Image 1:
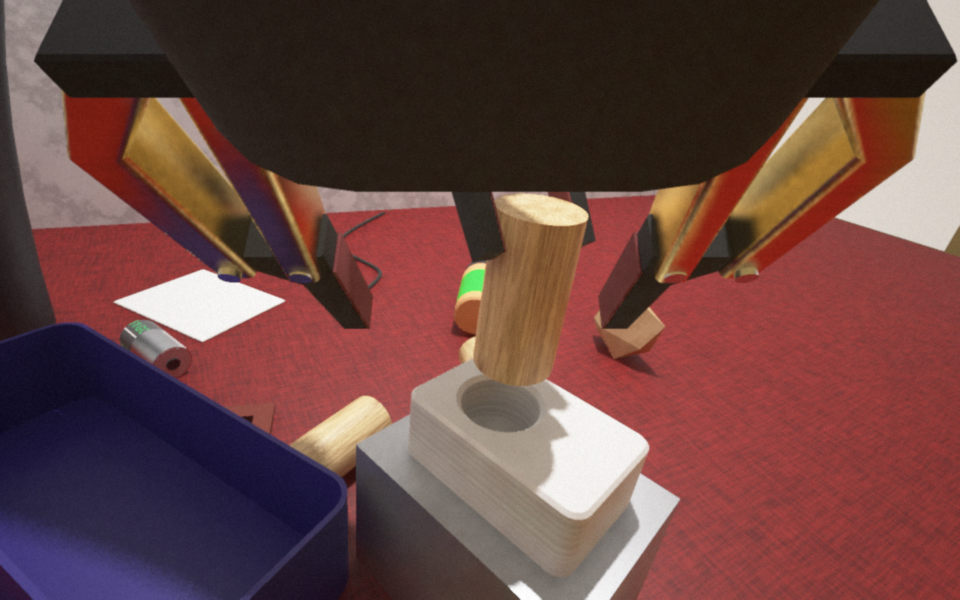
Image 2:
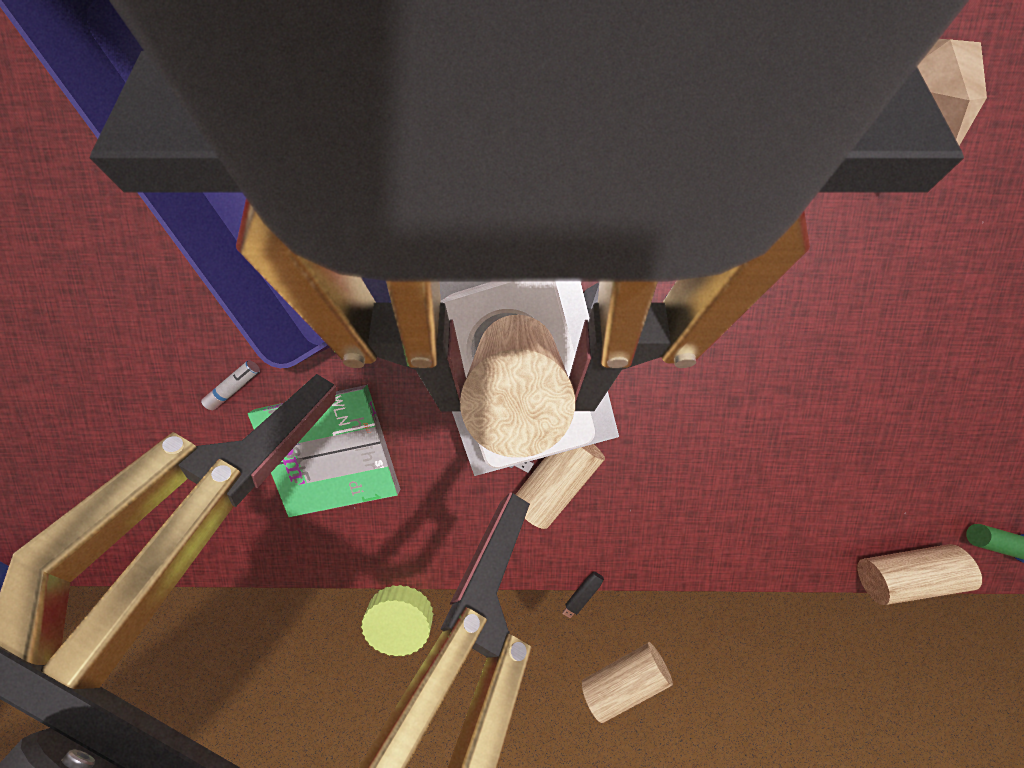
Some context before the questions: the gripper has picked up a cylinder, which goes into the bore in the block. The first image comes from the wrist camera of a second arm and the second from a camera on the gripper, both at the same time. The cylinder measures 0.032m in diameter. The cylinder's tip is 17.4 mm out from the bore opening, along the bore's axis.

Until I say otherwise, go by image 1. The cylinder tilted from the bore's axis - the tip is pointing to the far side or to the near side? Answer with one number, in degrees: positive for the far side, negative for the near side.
1.3

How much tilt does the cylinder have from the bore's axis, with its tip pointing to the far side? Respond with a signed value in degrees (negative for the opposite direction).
1.3

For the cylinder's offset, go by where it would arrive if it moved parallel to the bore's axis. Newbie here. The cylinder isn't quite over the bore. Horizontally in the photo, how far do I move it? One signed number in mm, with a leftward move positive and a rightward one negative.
+1.8 mm

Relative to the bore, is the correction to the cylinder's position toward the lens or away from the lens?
Toward the lens

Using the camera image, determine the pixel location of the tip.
(512, 360)

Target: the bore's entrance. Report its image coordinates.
(501, 400)

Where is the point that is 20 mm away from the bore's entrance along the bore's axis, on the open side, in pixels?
(508, 360)

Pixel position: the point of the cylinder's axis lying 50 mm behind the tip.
(534, 244)

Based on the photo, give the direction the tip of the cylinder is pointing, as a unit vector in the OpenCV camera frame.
[-0.12, 0.87, 0.48]

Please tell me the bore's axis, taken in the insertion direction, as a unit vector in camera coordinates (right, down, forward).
[-0.12, 0.88, 0.46]

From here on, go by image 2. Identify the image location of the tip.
(517, 353)

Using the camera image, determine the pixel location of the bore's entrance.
(507, 350)

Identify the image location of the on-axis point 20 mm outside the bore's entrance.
(507, 360)

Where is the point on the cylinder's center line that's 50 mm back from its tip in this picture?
(517, 390)

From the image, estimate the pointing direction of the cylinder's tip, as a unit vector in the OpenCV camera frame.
[0.01, -0.29, 0.96]

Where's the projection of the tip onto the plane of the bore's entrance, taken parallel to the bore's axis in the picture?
(516, 345)

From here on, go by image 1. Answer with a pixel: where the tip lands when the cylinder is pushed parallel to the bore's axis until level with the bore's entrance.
(506, 395)

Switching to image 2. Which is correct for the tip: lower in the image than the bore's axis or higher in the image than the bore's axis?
Higher

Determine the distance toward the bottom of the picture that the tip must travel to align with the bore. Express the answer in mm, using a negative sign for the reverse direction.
2.1
